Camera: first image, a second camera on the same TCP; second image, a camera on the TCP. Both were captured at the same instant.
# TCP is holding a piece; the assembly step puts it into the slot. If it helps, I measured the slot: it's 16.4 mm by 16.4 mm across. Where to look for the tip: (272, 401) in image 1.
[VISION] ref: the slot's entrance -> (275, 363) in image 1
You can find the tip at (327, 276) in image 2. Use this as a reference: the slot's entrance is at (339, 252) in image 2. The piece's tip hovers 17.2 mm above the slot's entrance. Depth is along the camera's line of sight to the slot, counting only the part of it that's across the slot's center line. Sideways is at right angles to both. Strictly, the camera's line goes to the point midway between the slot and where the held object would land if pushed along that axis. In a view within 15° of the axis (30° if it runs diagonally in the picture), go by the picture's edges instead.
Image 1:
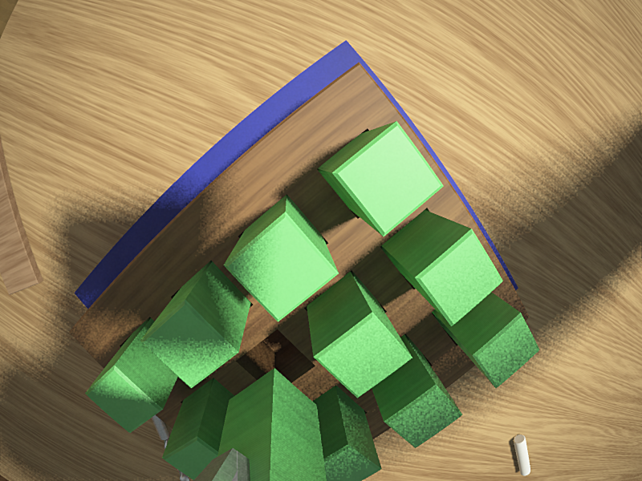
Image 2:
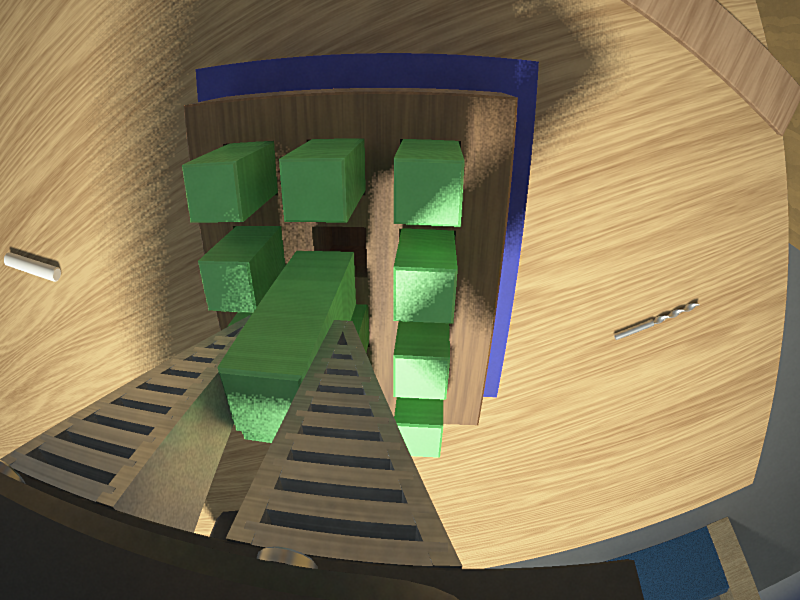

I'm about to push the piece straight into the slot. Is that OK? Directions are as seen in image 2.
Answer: Yes. It's lined up and straight, so slide it straight in.
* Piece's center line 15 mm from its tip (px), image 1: (271, 444)
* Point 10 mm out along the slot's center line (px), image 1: (274, 384)
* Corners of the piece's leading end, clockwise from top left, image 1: (233, 398), (274, 369), (312, 403), (271, 429)
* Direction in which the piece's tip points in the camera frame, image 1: [-0.09, -0.22, 0.97]
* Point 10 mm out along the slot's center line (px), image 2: (332, 266)
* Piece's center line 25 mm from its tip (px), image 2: (302, 328)
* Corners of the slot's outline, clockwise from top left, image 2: (311, 226), (366, 227), (367, 277), (315, 275)
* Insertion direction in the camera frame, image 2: [0.08, -0.49, 0.87]
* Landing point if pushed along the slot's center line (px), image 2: (339, 251)
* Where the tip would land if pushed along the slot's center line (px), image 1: (274, 364)

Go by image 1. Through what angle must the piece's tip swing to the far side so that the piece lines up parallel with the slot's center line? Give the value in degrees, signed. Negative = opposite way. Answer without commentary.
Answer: 0
